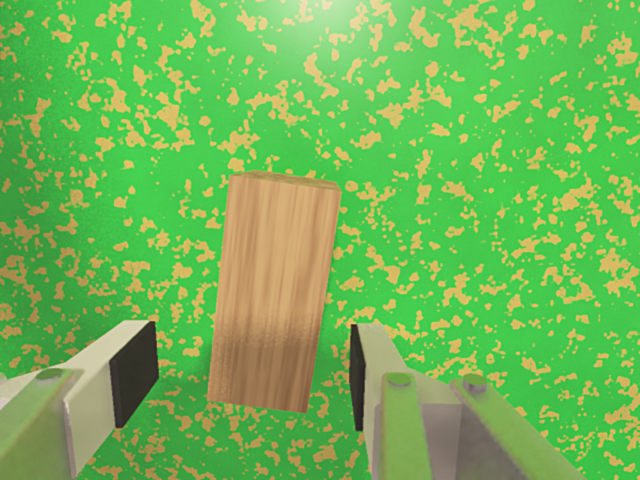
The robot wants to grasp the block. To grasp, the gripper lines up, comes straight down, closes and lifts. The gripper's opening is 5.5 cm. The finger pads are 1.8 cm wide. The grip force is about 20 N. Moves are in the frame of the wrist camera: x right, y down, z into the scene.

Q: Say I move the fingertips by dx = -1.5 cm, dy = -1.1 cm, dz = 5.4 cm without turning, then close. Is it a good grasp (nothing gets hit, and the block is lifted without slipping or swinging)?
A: No

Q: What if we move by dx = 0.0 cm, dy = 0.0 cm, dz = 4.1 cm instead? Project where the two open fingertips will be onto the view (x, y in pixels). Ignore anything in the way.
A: [201, 320] and [342, 322]

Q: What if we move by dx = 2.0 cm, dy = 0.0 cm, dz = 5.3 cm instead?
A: [256, 315] and [387, 316]

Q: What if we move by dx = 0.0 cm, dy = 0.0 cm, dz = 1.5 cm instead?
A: [176, 337] and [346, 339]

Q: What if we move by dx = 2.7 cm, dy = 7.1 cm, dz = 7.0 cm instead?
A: [277, 462] and [396, 464]

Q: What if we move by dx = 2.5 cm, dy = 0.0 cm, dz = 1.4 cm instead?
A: [252, 338] and [423, 340]

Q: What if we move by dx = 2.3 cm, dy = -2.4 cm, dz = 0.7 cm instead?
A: [244, 263] and [424, 266]

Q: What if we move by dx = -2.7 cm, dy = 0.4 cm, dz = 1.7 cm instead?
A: [94, 347] and [262, 349]
